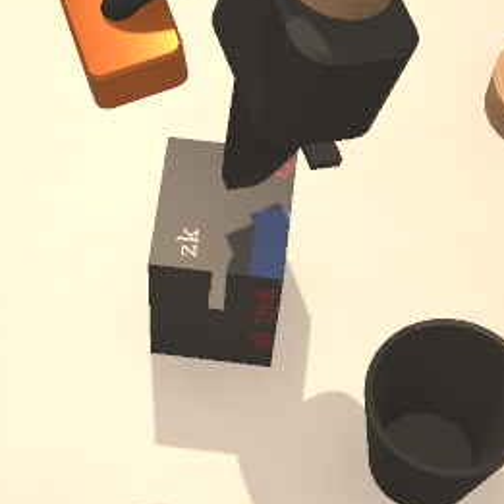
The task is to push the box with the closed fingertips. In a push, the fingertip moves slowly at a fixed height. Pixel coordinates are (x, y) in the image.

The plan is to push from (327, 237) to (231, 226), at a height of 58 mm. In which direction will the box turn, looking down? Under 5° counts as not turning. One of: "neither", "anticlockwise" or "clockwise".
anticlockwise
